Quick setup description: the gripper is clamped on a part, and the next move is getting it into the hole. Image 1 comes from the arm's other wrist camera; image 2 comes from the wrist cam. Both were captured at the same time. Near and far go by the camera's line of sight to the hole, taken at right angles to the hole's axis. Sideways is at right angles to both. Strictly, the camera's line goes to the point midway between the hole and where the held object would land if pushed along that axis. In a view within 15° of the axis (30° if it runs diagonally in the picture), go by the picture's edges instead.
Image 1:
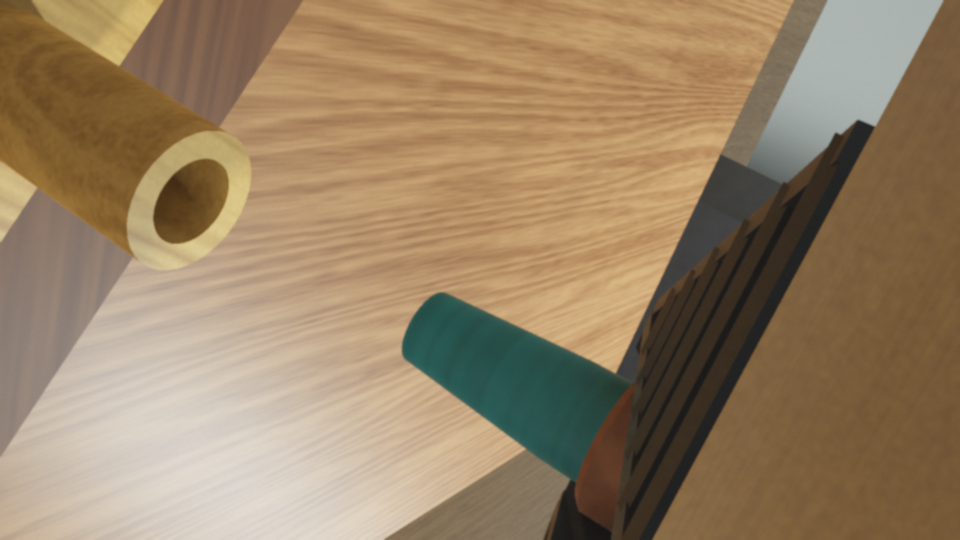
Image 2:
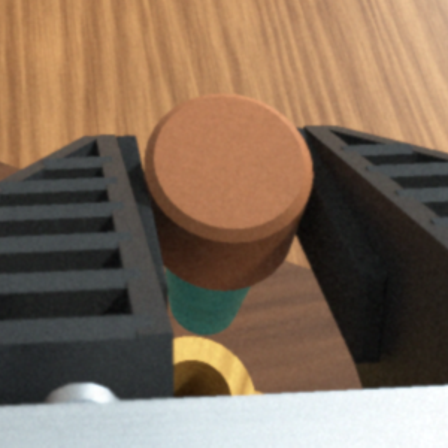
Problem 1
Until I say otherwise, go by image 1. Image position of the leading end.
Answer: [426, 326]

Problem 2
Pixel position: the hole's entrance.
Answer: [192, 201]

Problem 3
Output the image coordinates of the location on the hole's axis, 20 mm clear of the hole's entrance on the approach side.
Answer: [302, 274]

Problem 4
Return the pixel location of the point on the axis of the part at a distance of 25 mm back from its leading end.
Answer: [607, 434]

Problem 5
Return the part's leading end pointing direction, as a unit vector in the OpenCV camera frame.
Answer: [-0.80, -0.44, 0.40]

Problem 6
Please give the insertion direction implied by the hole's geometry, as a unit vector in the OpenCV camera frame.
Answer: [-0.79, -0.48, 0.39]

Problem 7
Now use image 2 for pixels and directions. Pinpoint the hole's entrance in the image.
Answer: [194, 397]

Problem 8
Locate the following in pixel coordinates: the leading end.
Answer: [203, 301]

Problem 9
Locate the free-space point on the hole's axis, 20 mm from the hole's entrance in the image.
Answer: [206, 361]

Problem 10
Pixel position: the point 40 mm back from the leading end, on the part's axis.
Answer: [227, 162]

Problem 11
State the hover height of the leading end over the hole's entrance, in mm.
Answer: 37.0 mm

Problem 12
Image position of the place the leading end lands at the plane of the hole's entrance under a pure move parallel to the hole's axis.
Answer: [180, 379]

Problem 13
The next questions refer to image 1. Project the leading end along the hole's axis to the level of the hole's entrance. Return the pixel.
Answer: [213, 188]

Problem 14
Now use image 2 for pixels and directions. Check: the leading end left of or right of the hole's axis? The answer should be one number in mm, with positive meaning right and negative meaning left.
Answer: -3.0

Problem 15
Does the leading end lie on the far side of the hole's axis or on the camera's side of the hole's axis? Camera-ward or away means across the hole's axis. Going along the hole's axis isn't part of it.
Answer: far side

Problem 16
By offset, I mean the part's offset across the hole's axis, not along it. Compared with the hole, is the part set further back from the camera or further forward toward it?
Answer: Further back

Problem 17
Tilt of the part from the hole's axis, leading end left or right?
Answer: right

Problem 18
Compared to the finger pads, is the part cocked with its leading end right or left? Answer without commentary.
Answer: right
